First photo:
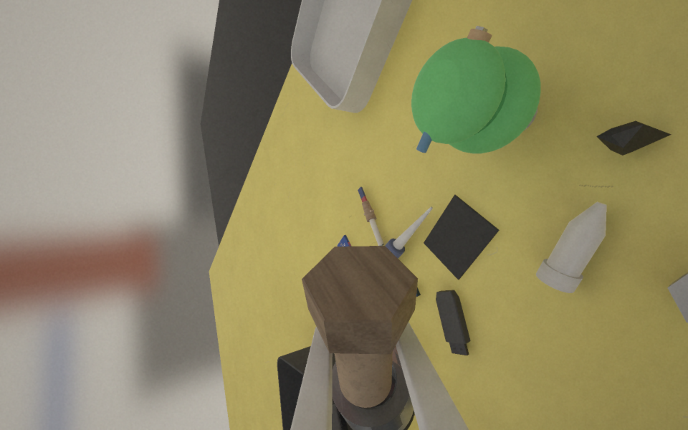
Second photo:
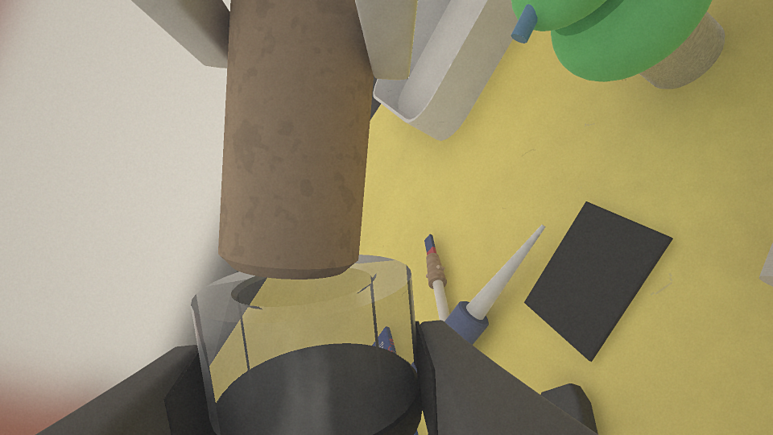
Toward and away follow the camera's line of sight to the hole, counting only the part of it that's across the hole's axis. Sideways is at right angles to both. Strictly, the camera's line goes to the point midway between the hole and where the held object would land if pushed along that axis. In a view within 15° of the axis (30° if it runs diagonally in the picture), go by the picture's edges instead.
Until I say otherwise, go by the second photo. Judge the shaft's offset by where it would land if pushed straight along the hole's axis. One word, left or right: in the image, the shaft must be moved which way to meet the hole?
right

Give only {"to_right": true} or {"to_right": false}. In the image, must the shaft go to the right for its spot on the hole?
{"to_right": true}

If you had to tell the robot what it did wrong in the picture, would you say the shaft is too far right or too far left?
I'd say it's too far left.

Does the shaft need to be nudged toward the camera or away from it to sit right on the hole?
Away from it

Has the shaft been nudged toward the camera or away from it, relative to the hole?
Toward it

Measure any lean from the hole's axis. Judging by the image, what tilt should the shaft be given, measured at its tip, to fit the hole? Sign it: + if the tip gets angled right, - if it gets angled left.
10°

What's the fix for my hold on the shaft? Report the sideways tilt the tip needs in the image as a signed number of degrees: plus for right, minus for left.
10°

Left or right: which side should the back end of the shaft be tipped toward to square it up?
Left
